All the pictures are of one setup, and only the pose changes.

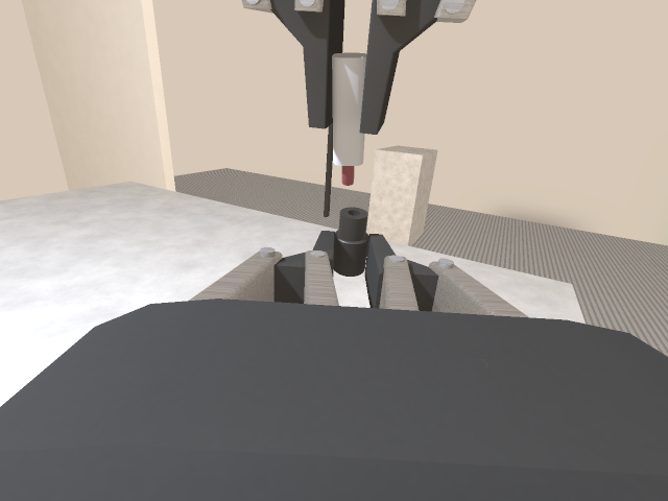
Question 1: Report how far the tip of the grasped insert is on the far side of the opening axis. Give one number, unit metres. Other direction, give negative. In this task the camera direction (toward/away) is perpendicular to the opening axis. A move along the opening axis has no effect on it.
0.0037

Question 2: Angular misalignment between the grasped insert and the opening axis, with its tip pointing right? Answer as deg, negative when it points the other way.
3

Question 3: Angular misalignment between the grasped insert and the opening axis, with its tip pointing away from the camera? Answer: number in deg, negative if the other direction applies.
10
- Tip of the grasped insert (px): (347, 182)
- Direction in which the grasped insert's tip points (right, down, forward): [0.01, 0.75, 0.66]
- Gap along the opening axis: 0.0104 m

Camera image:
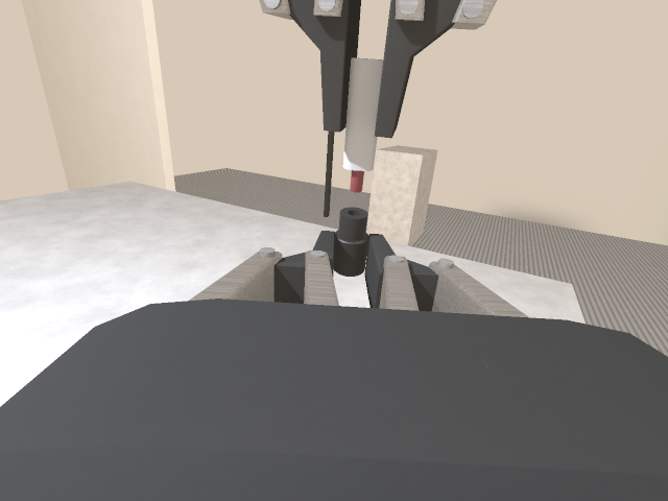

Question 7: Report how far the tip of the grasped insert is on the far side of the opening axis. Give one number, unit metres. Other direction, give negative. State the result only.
0.0000

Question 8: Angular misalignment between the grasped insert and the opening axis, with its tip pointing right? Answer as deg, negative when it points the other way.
0

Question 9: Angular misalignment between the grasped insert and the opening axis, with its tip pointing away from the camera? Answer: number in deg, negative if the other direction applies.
0
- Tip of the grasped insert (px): (356, 190)
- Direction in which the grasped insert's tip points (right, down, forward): [-0.06, 0.85, 0.52]
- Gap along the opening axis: 0.0090 m

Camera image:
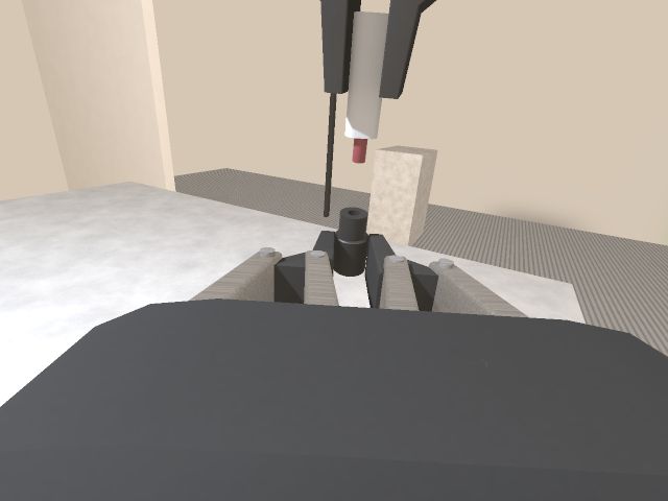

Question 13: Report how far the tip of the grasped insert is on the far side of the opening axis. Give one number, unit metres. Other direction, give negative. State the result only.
-0.0013

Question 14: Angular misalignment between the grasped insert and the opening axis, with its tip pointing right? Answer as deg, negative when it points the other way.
0

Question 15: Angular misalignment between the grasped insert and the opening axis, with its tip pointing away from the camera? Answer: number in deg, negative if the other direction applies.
0
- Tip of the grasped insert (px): (358, 161)
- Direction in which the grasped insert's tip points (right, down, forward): [-0.06, 0.85, 0.52]
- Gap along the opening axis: 0.0200 m

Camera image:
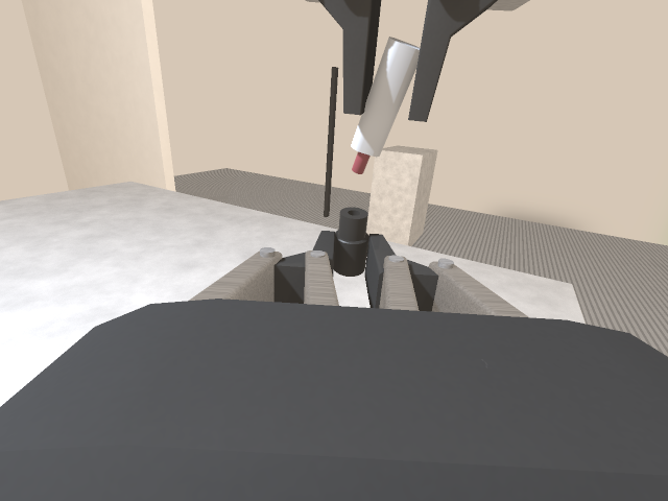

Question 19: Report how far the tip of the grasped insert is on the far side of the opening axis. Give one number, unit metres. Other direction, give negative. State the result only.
0.0033

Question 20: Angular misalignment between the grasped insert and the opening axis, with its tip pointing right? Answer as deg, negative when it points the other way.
-14

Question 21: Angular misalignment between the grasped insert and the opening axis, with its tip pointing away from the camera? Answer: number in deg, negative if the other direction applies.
8
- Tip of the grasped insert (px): (357, 171)
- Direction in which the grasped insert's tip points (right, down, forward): [-0.29, 0.72, 0.63]
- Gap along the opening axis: 0.0152 m

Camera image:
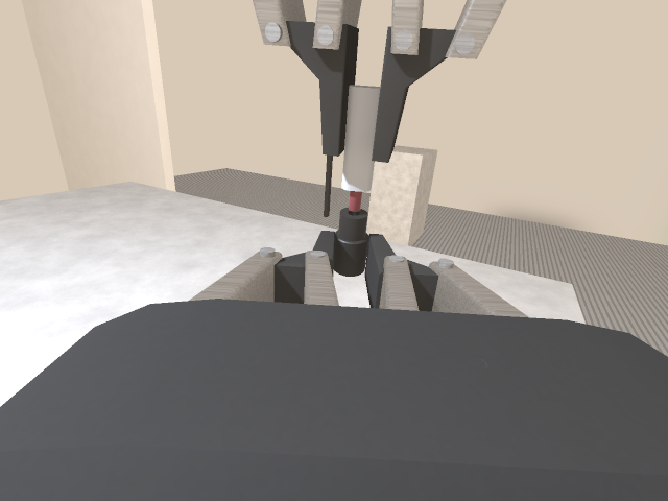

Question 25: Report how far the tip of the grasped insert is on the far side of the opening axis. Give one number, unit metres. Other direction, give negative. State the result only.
0.0000

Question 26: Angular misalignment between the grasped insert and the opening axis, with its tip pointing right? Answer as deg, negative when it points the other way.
0

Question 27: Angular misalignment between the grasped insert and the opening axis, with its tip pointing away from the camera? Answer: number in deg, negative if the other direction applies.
0
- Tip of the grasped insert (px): (354, 209)
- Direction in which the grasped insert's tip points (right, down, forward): [-0.06, 0.85, 0.52]
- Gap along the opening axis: 0.0015 m

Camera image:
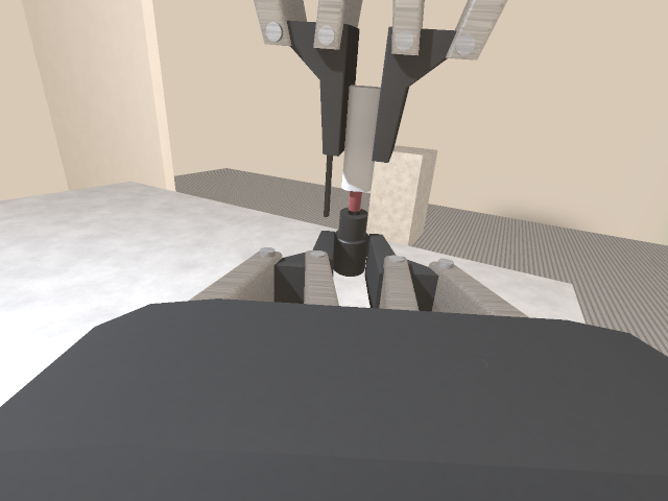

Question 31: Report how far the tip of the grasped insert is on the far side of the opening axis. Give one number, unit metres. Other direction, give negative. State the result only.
0.0000

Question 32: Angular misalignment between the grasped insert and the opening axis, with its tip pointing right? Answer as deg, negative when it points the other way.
0

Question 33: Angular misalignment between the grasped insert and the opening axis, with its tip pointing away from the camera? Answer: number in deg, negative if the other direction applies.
0
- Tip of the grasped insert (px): (354, 209)
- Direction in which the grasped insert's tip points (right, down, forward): [-0.06, 0.85, 0.52]
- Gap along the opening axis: 0.0014 m

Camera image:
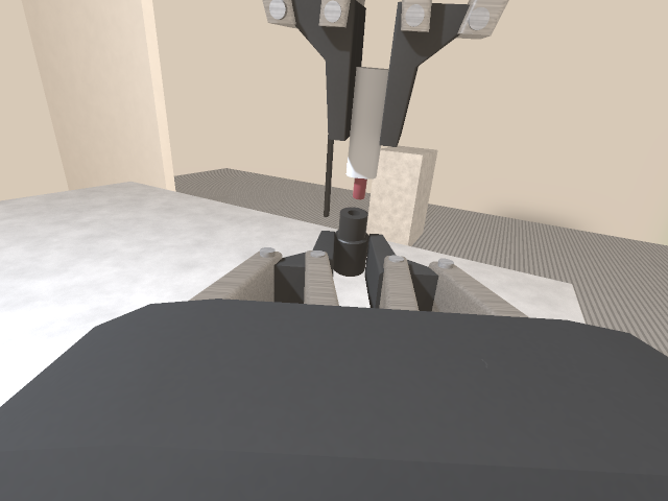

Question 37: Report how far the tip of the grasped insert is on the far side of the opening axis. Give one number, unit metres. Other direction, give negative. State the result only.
-0.0006

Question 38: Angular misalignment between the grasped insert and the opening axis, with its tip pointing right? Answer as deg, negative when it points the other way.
-1

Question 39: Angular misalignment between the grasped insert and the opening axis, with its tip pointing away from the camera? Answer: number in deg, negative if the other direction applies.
1
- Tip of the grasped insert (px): (358, 197)
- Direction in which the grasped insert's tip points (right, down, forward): [-0.07, 0.84, 0.53]
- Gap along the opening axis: 0.0067 m

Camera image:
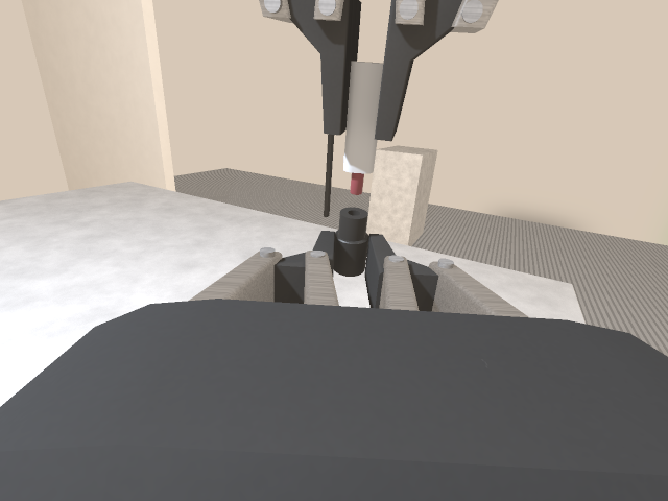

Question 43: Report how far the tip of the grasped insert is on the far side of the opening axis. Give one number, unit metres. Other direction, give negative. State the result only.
0.0000

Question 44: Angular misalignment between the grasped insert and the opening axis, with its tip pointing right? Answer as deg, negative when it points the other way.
0

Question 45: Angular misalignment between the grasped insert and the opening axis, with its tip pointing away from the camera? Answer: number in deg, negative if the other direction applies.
0
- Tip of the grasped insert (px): (356, 192)
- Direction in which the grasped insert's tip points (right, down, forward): [-0.06, 0.85, 0.52]
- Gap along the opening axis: 0.0081 m
